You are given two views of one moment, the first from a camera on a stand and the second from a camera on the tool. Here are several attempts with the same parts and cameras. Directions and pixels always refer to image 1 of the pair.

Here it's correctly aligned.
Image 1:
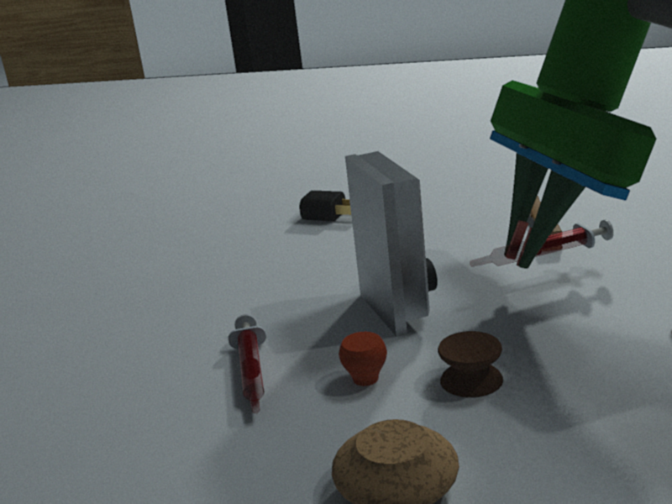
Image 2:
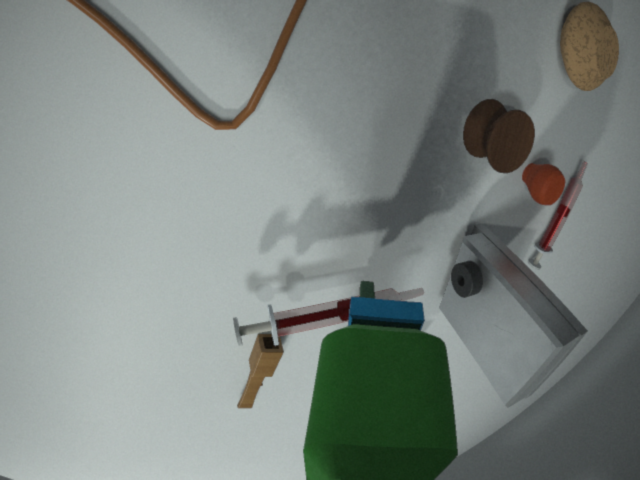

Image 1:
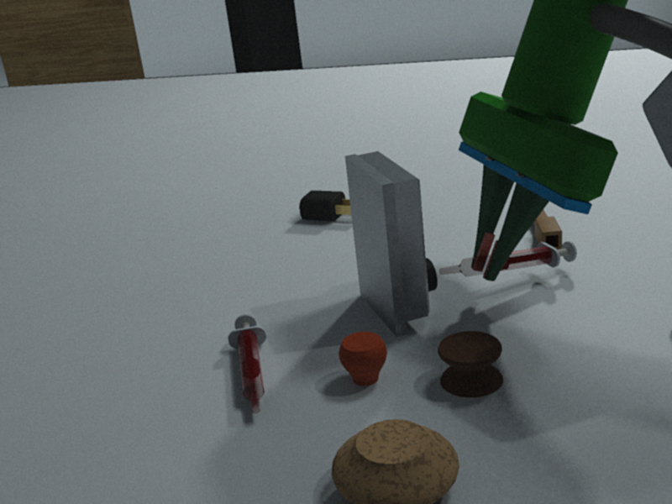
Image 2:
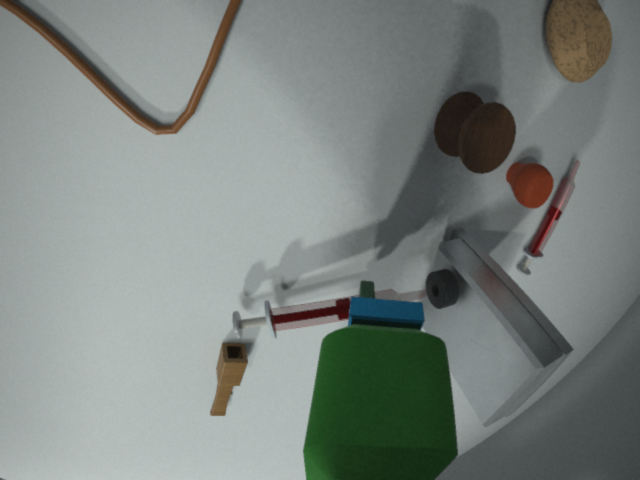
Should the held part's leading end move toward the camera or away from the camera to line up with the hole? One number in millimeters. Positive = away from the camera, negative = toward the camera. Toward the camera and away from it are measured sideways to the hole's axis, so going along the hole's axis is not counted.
0
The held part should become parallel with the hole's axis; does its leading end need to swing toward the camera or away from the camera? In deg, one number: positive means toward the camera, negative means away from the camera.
-8
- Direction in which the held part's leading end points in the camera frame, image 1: [-0.92, 0.13, -0.38]

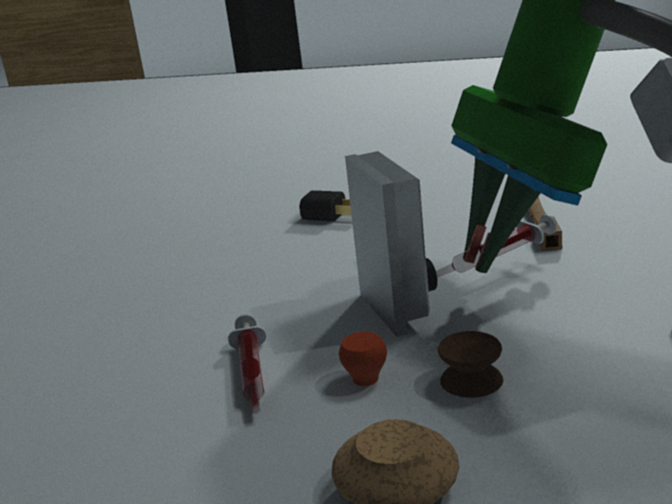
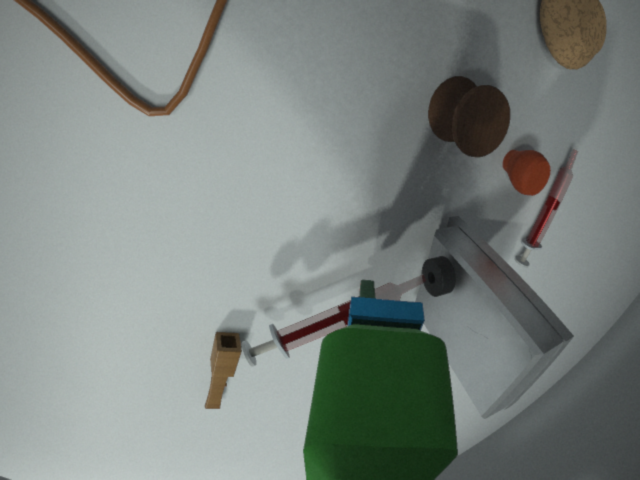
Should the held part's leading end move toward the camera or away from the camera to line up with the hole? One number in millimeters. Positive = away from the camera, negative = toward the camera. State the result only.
-1
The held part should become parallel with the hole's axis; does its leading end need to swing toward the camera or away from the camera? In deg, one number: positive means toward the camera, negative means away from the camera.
-13
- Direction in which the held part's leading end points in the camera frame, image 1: [-0.82, 0.33, -0.47]

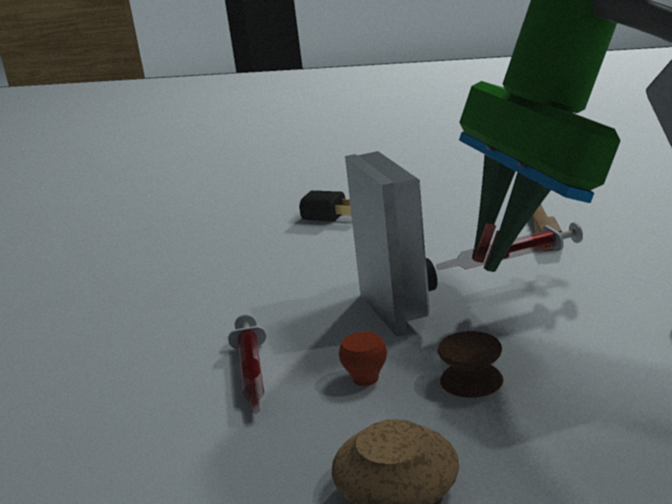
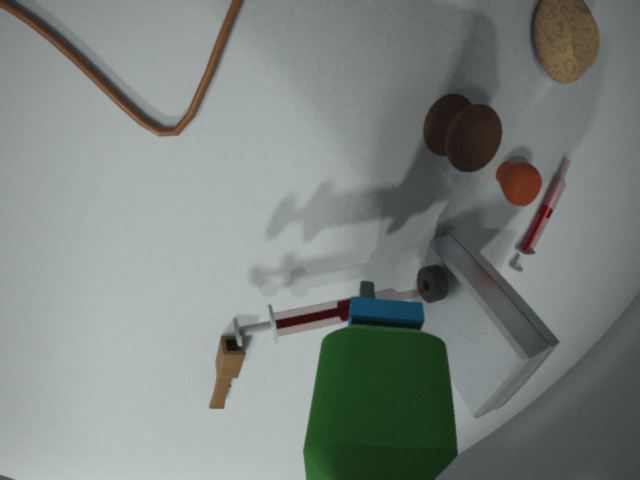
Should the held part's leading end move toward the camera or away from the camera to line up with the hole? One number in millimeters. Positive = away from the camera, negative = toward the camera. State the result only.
+1
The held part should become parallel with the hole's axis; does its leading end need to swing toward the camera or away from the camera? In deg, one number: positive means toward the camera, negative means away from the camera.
0
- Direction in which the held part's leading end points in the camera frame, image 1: [-0.94, 0.22, -0.25]
